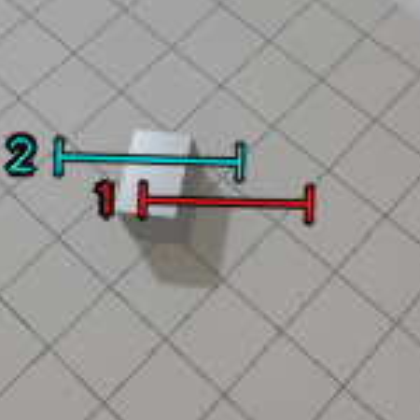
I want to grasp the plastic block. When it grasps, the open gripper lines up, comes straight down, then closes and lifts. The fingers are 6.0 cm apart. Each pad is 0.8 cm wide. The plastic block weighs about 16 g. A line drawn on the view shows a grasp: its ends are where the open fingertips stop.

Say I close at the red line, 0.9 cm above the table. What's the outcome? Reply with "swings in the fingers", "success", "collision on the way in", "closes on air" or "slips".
collision on the way in
